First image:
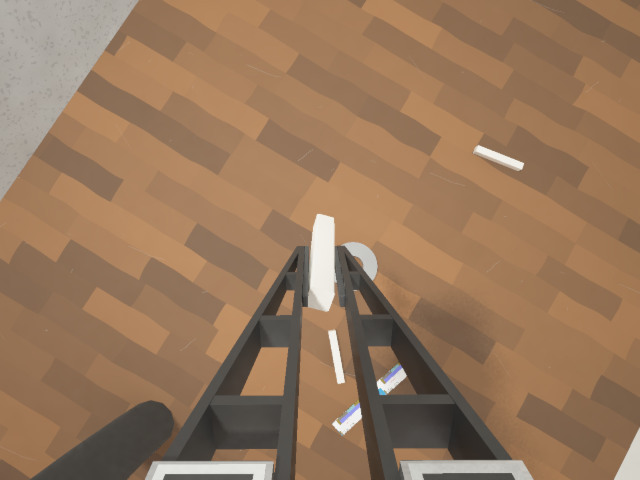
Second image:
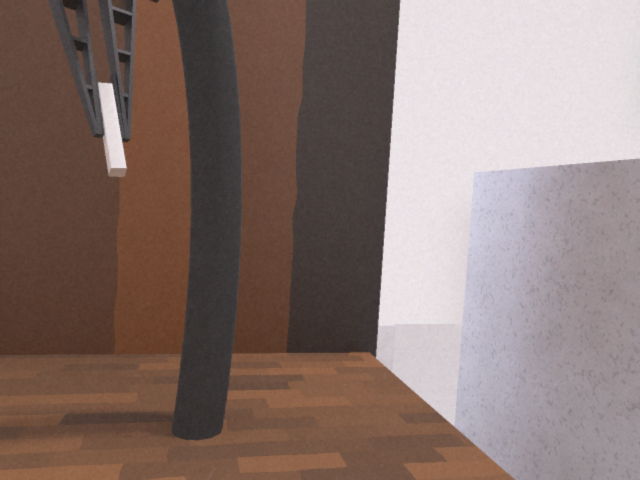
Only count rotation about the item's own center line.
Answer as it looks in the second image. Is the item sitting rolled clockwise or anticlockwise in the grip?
anticlockwise
